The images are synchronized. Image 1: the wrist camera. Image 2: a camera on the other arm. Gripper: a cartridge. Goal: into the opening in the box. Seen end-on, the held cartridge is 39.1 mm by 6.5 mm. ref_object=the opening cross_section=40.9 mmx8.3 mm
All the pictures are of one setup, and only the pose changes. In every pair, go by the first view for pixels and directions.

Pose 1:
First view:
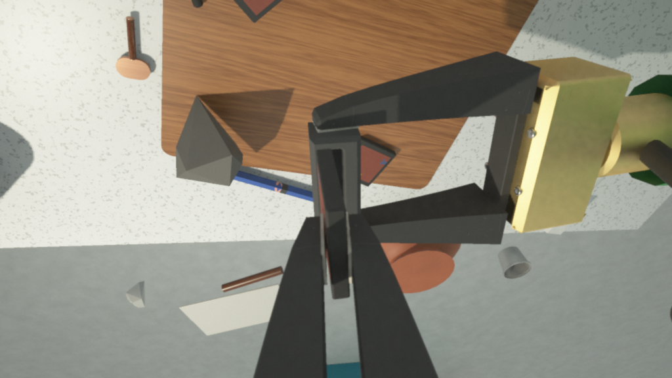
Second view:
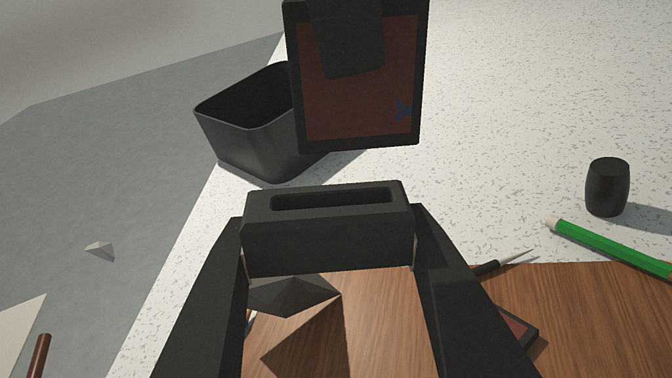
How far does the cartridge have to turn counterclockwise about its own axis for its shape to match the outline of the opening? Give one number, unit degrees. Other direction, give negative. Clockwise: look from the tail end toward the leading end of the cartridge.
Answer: -1

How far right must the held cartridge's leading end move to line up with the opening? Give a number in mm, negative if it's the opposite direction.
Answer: 4.2

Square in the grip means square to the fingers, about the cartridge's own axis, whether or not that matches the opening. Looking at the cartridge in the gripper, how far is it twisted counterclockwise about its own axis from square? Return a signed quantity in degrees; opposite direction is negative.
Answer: 0
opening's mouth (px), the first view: [336, 188]
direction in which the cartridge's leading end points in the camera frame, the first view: [-0.12, -0.51, 0.85]
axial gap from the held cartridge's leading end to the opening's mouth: 16.3 mm

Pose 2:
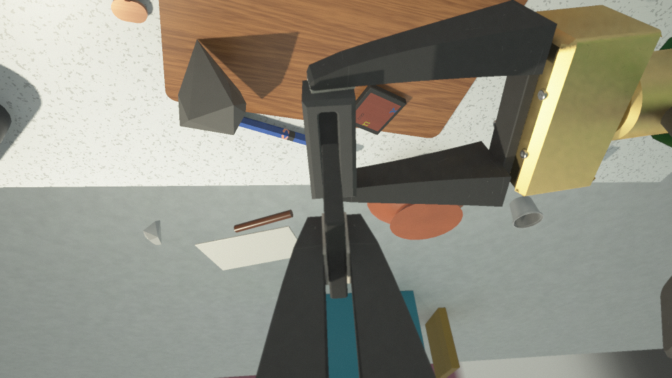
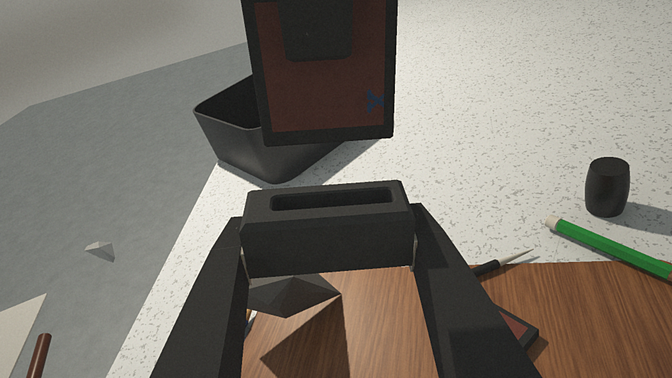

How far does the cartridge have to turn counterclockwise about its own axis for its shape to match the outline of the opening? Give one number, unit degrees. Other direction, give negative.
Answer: 0

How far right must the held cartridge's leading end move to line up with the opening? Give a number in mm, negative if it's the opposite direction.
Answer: 0.0

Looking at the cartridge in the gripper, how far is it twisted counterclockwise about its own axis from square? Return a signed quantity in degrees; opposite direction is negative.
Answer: 0
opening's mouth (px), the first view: [330, 151]
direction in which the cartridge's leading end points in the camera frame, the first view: [-0.05, -0.64, 0.76]
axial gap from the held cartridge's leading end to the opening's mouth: 22.2 mm

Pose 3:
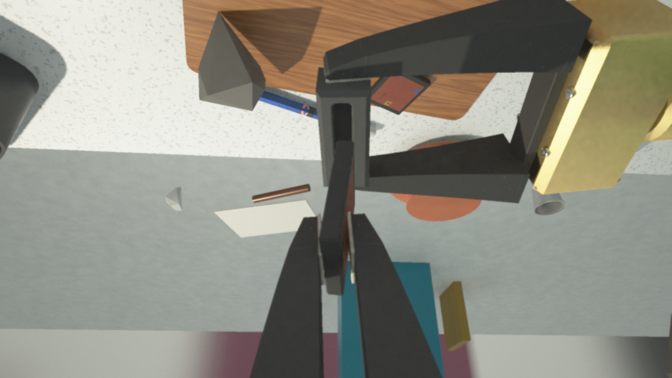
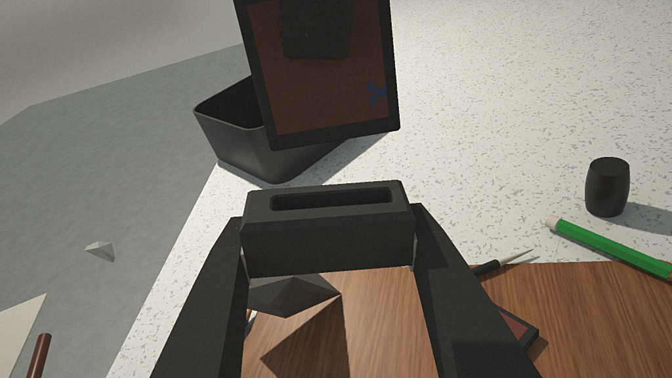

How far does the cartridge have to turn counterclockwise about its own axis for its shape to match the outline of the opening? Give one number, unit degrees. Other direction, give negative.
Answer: 0

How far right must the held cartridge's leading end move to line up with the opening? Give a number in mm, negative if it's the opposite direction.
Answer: -2.0

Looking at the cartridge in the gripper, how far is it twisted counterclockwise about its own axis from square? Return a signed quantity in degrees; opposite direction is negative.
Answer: 1
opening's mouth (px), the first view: [343, 142]
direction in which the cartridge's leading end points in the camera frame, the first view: [0.13, -0.77, 0.63]
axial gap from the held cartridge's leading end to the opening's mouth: 23.3 mm
